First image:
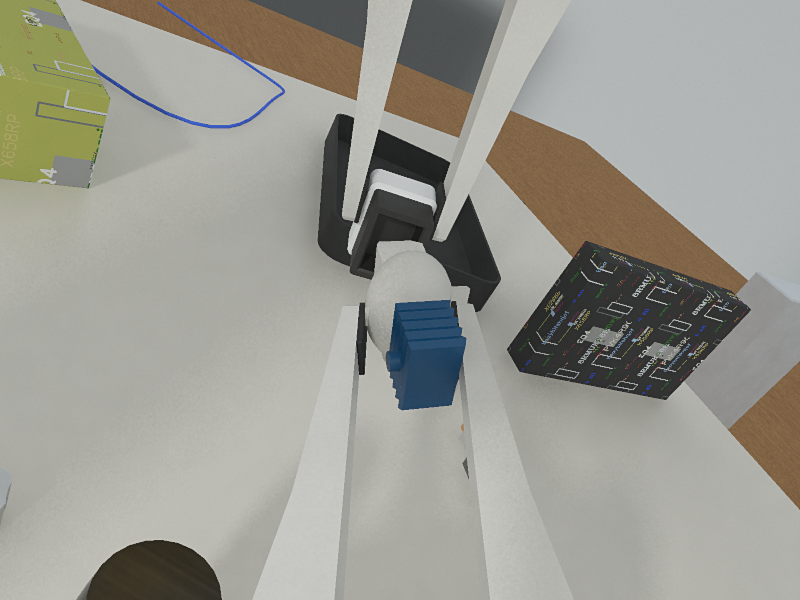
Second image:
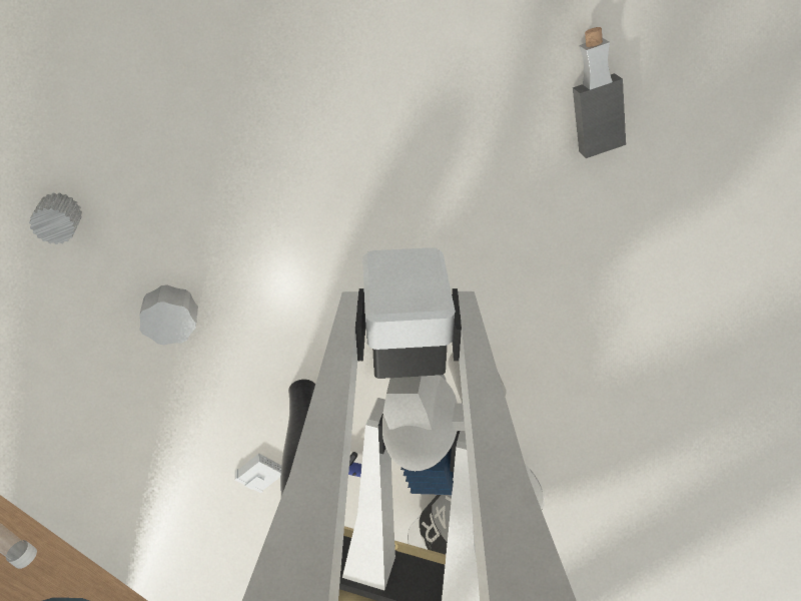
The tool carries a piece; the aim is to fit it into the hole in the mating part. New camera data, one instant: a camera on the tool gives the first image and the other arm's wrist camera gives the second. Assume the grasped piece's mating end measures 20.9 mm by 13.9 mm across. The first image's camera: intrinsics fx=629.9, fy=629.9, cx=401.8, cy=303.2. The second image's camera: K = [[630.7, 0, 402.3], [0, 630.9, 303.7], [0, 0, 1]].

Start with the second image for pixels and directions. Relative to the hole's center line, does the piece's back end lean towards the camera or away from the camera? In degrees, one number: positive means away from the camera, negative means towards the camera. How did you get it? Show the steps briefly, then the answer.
Tip at (406,374)
50 mm back along its center line: (435,465)
If it were straight, that would be at (406,467)
The difference has a component of 0.2 px towards the camera
At about 2.35 px/mm, that's 0.2 / 2.35 = 0.1 mm
Its back end leans asin(0.1 / 50) = 0° that way
Final answer: 0
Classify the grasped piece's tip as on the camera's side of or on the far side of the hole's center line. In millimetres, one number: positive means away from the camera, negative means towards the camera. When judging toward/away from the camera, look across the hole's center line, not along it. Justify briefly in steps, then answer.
The second image: tip at (406,374), hole at (406,342)
The first image: tip at (392,260), hole at (390,249)
Let g be the gap along the axis, d the offset away from the second image's camera, and s the offset to the right in the second image
s ≈ -0.2 mm
In the second image it looks 10.0 mm out along the axis: 0.71 g - 0.71 d = 10.0
In the first image it looks 3.5 mm out along the axis: 0.55 g + 0.81 d + 0.21 s = 3.5
Solving: g = 11.0 mm, d = -3.1 mm
Final answer: -3.1
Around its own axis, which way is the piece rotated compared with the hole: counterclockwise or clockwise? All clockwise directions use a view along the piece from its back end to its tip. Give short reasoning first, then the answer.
Across its tip, its midline runs from (390,375) to (421,374)
Matched to the hole, that would run from (390,378) to (421,371)
So it's rolled about 14° counterclockwise
Final answer: Counterclockwise
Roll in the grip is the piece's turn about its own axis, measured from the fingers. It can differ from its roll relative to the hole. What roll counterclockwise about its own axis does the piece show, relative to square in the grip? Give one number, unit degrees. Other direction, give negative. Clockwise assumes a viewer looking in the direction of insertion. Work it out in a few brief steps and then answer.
Across its tip, its midline runs from (390,375) to (421,374)
Square in the fingers, that would run from (391,373) to (421,375)
So it's rolled about 7° clockwise
Final answer: -7
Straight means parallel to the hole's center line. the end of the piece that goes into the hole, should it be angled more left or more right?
right
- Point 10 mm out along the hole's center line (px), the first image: (390,266)
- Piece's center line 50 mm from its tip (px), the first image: (431,376)
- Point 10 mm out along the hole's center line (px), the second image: (406,365)
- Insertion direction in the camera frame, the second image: [-0.01, -0.75, -0.66]
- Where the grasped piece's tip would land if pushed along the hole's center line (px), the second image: (406,350)
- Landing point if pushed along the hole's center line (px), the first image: (392,242)
